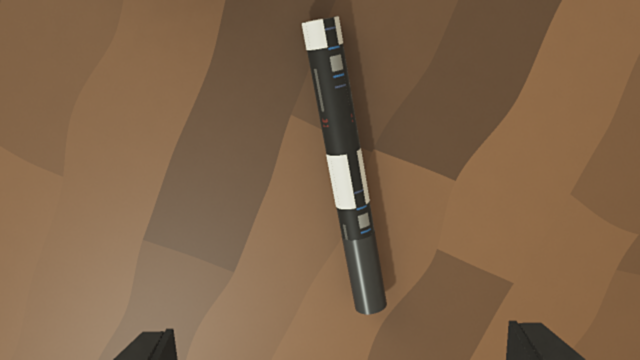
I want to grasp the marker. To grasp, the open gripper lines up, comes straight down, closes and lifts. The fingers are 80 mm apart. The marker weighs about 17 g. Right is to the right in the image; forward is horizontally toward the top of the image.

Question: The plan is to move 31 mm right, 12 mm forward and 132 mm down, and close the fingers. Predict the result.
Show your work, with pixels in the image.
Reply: Open fingertips: [315, 162] and [489, 156]
Their height above the table: 6 mm
Way in: clear.
The fingers overlap it by 10 mm from their tips.
Width at the pads: 16 mm
Once gripped, the pads press on it head-on.
Weight: about 17 g
Center of mass: [347, 174], 6 mm horizontally from the middle of where it's gripped
The pads can hold that.
Answer: It's held firmly, and lifts cleanly.

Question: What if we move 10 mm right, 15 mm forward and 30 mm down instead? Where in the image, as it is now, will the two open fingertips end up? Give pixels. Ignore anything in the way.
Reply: [234, 247] and [513, 239]

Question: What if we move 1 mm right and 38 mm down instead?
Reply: [214, 280] and [473, 274]
